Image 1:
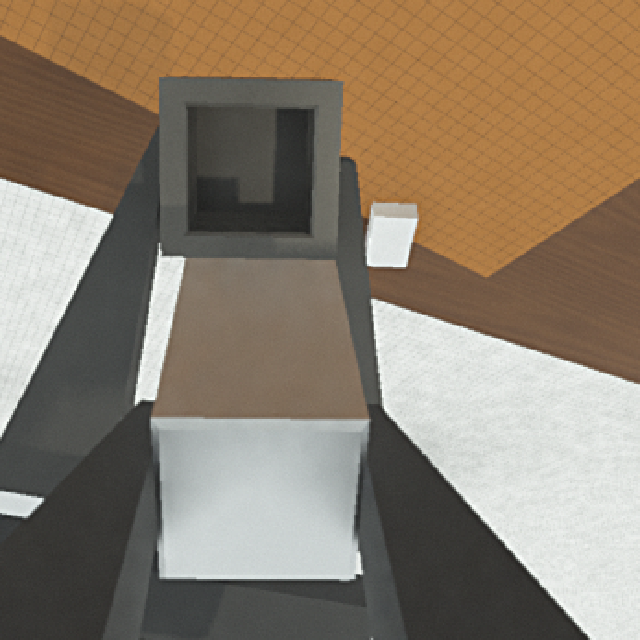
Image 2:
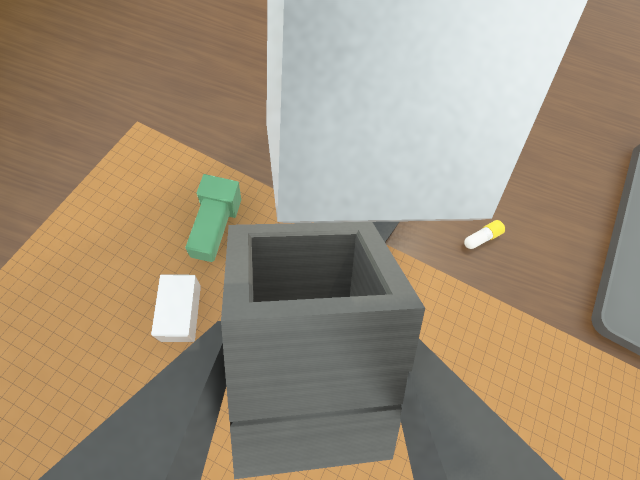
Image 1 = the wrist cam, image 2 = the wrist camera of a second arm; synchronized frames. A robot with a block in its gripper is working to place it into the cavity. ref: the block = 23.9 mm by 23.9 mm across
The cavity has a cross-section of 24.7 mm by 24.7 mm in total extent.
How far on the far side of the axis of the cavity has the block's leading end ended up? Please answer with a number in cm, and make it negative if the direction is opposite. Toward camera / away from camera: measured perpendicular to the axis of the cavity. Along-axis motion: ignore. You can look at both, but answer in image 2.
-2.1

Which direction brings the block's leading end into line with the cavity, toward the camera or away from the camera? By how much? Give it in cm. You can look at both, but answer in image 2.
2.1 cm away

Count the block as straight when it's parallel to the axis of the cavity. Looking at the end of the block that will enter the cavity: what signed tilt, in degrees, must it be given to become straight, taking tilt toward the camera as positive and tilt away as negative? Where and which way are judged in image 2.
10°

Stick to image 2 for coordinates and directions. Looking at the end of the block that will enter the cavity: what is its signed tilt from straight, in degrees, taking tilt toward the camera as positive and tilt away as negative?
-10°

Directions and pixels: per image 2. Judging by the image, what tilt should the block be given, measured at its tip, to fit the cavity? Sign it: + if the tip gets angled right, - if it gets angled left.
3°

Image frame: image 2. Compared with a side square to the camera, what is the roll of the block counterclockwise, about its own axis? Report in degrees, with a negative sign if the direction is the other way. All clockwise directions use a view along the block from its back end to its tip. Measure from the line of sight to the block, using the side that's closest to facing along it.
18

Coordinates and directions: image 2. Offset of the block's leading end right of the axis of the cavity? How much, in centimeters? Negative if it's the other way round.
0.7

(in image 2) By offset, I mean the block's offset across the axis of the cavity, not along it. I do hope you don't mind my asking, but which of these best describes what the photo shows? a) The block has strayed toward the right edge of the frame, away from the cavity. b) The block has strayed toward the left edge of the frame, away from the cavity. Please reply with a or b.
a

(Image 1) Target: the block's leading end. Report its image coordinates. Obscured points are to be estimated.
[259, 321]

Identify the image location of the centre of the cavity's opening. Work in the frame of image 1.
[249, 171]

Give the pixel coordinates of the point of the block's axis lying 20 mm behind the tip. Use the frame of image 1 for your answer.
[259, 391]

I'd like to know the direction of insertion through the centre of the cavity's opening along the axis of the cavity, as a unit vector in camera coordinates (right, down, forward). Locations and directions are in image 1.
[0.00, -0.23, 0.97]

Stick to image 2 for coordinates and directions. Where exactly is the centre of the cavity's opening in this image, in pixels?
[312, 260]

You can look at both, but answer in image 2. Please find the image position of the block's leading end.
[362, 170]

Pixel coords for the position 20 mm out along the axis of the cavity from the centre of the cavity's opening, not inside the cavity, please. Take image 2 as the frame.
[317, 167]

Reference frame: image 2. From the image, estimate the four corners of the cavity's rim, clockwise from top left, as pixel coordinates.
[251, 234], [356, 231], [387, 292], [253, 299]

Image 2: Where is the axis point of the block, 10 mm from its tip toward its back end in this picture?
[376, 94]

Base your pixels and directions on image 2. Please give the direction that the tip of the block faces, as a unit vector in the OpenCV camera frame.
[-0.09, 0.77, 0.63]

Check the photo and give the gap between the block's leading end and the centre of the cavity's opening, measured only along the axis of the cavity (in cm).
2.7

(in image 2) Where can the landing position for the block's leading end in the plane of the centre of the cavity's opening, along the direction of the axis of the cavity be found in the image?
[346, 329]

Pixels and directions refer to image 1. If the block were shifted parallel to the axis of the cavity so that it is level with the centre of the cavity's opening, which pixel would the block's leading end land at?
[260, 278]
